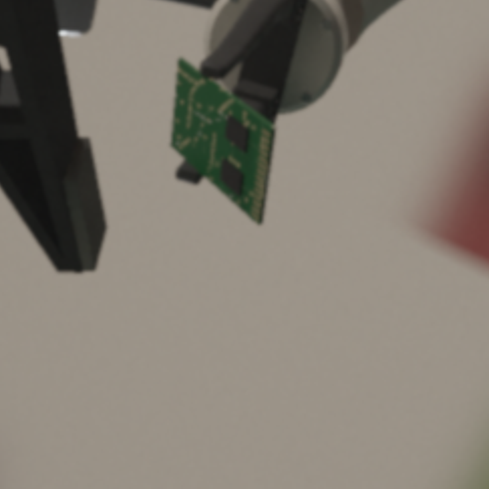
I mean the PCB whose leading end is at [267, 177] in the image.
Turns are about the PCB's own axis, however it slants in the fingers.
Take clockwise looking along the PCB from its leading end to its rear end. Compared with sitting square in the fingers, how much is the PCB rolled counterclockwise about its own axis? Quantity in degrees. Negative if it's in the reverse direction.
+9

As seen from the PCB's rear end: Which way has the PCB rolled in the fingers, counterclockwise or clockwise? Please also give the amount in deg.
Clockwise, 9°
